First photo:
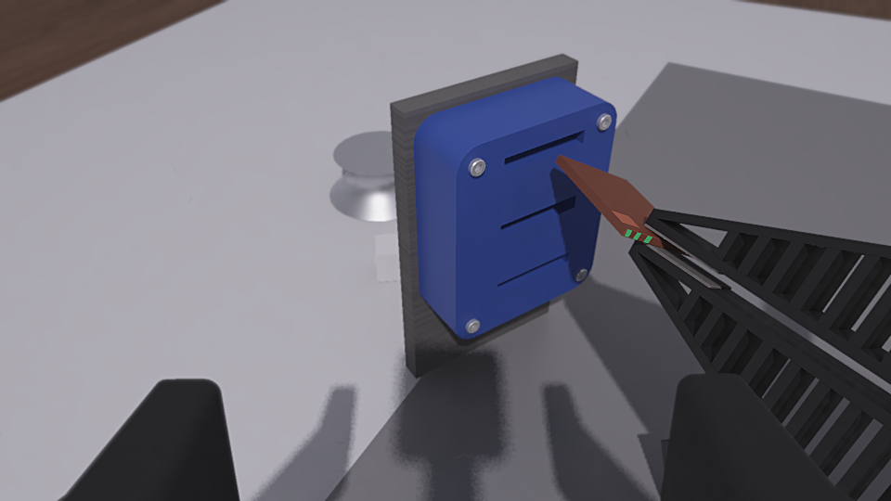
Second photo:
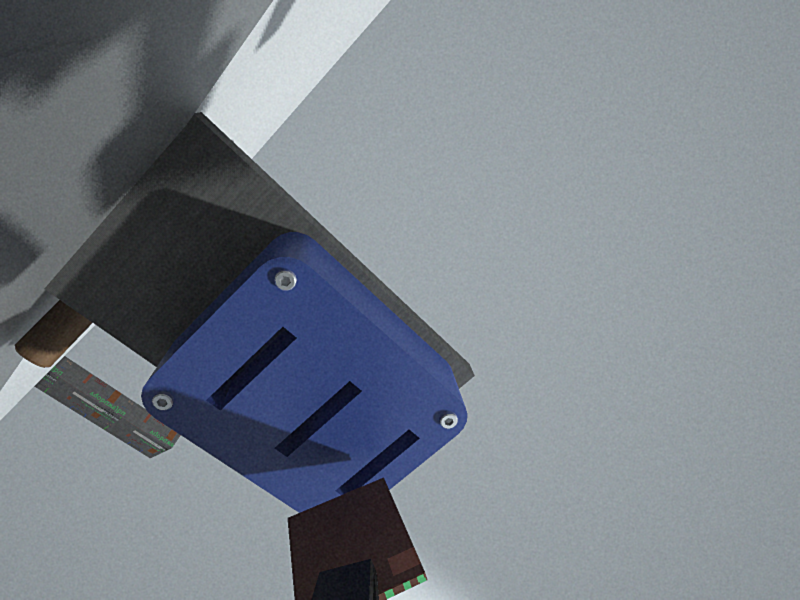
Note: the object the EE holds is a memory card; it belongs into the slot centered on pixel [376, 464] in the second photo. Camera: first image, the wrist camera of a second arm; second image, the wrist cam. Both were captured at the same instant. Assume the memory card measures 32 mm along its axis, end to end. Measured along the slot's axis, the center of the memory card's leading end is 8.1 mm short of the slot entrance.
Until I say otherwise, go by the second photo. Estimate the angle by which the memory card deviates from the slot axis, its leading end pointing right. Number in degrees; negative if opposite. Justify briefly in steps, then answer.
Leading end at (337,500)
20 mm back along its center line: (352,558)
If it were straight, that would be at (335,575)
The difference has a component of 17.3 px right
At about 5.03 px/mm, that's 17.3 / 5.03 = 3.4 mm
Its tail end leans asin(3.4 / 20) = 10° that way, so its leading end points left
Final answer: -10

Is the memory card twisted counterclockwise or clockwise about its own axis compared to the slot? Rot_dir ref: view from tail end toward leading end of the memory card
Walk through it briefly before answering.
Across its leading end, its midline runs from (288,520) to (384,480)
Matched to the slot, that would run from (303,538) to (372,462)
So it's rolled about 29° clockwise
Final answer: clockwise

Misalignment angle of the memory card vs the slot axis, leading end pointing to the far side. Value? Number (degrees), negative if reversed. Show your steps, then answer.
If it were straight, the memory card would be seen about 45° from end-on
It's seen about 35° from end-on
Its tail end leans 45 - 35 = 10° to the near side, so its leading end points to the far side
Final answer: 10

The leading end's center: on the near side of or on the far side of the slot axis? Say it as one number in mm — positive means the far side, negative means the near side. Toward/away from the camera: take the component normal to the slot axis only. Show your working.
The second photo: leading end at (337,500), slot at (376,464)
The first photo: leading end at (591,170), slot at (545,150)
Let g be the gap along the axis, d the offset away from the second photo's camera, and s the offset to the right in the second photo
s ≈ -9.8 mm
In the second photo it looks 7.0 mm out along the axis: 0.66 g + 0.75 d + 0.04 s = 7.0
In the first photo it looks -2.1 mm across the axis (down is positive): -1.0 d - 0.07 s = -2.1
Solving: g = 8.0 mm, d = 2.8 mm
Final answer: 2.8
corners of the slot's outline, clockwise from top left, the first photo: (504,158), (585,129), (583,143), (503,173)
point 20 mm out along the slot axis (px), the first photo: (601,186)
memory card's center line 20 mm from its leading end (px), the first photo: (633,214)
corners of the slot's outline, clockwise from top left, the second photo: (335,490), (408,429), (420,438), (346,498)
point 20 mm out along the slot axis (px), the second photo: (382,529)
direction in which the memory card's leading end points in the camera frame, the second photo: [-0.27, -0.21, 0.94]
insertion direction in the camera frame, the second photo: [-0.10, -0.39, 0.92]
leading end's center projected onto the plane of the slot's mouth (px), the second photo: (338,476)
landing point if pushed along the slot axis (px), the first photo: (570,157)

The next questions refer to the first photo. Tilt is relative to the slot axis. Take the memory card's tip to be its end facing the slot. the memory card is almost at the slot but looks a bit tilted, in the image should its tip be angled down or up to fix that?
its tip should be angled down.
